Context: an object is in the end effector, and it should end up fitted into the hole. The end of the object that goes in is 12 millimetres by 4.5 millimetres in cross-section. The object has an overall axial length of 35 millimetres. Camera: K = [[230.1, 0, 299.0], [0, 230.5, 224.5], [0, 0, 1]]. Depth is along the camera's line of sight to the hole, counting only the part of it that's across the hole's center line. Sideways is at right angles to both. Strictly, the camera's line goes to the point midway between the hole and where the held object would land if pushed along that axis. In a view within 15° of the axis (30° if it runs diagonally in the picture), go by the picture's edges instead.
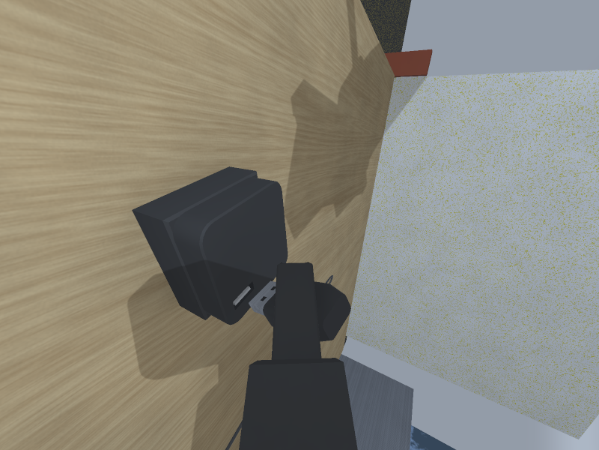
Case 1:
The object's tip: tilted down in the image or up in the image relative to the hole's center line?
down
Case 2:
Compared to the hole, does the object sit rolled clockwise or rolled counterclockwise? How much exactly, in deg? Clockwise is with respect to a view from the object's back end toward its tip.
3° counterclockwise
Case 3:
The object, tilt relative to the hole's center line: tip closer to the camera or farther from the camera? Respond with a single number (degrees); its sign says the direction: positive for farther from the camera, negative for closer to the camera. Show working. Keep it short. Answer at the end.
If it were straight, the object would be seen about 62° from end-on
It's seen about 36° from end-on
Its back end leans 62 - 36 = 26° closer to the camera, so its tip points farther from the camera
Answer: +26
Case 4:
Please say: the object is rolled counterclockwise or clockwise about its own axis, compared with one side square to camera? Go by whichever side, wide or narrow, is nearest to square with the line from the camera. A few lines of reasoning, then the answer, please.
Across its tip, its midline runs from [250, 307] to [273, 284]
Square to the camera, that would run from [257, 312] to [267, 280]
So it's rolled about 35° clockwise
Answer: clockwise
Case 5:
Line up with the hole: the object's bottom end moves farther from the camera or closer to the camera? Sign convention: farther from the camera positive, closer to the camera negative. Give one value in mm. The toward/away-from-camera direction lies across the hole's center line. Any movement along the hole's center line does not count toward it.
+6.0
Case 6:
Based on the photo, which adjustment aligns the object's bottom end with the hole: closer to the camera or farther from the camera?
farther
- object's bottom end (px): [262, 295]
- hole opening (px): [244, 295]
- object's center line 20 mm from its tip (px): [298, 305]
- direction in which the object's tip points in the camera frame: [-0.68, 0.07, 0.73]
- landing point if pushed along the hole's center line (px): [239, 285]
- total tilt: 27°
